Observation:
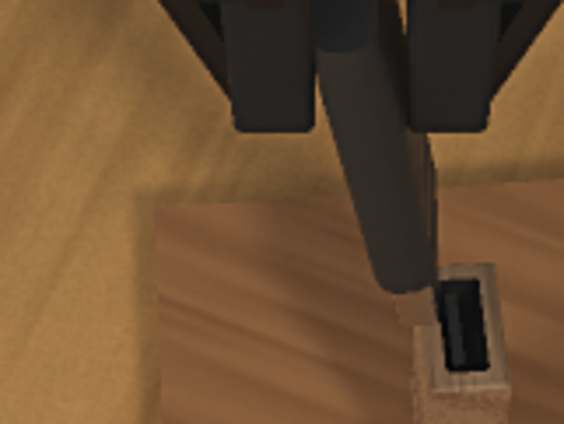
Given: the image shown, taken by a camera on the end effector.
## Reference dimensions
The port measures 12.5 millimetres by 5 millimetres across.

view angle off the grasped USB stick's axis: 31°

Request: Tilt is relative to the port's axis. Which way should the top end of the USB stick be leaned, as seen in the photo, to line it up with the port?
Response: Right

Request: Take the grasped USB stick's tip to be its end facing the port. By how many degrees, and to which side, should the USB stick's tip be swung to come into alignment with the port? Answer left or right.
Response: 8 degrees, left

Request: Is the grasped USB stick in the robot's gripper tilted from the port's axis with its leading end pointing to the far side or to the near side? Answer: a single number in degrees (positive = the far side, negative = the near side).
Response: 2

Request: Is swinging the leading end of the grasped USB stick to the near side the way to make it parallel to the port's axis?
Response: yes
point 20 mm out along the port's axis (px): (469, 228)
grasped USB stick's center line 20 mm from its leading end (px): (395, 185)

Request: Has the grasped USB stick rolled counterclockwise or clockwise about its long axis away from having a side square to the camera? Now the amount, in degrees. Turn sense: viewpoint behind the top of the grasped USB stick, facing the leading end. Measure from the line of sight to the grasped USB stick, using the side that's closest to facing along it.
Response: 12° clockwise
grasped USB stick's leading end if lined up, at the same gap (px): (463, 310)
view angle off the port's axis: 31°
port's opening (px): (462, 325)
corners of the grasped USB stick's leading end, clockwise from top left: (400, 237), (438, 234), (440, 325), (401, 328)
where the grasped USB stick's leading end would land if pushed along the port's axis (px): (419, 296)
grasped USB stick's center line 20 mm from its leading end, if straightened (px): (423, 180)

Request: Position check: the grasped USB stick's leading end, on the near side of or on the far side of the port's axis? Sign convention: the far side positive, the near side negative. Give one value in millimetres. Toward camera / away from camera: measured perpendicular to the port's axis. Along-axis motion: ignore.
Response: 3.6

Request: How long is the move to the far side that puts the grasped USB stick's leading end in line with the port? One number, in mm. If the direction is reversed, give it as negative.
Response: -3.6

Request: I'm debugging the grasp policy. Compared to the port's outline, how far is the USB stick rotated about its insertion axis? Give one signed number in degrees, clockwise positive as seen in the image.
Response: 5°

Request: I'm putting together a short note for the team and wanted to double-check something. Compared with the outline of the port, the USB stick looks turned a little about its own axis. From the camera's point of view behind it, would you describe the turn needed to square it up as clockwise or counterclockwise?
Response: Counterclockwise
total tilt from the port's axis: 9°
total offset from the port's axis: 6.3 mm
